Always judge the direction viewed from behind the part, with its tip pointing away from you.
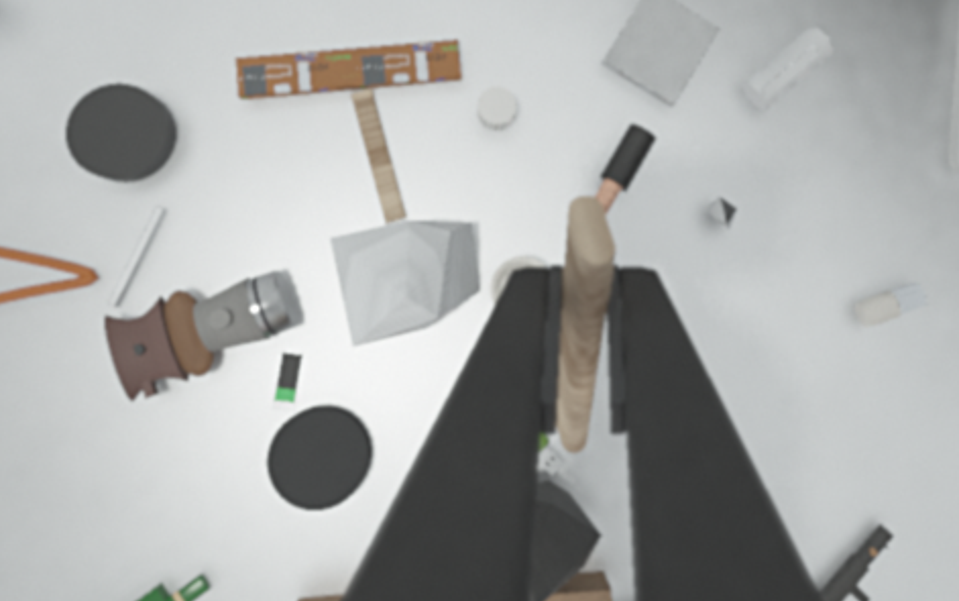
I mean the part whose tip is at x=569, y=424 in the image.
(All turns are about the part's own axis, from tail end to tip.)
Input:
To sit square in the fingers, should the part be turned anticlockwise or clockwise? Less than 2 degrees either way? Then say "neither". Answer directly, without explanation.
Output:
clockwise
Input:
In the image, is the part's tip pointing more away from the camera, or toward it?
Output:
away
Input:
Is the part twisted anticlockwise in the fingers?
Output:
yes
